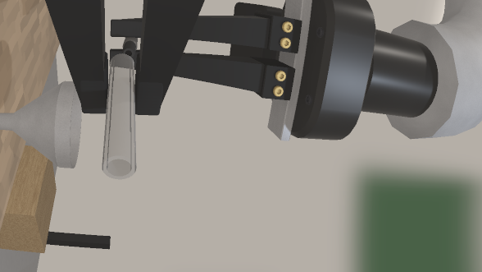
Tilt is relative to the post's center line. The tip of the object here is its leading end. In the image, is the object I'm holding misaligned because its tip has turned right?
No

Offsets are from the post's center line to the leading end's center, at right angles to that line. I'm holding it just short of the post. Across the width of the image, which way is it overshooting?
To the left.

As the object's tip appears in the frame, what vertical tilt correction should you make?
Tip tilted down

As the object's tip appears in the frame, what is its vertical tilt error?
Tip tilted up

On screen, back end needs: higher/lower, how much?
Higher, 19°
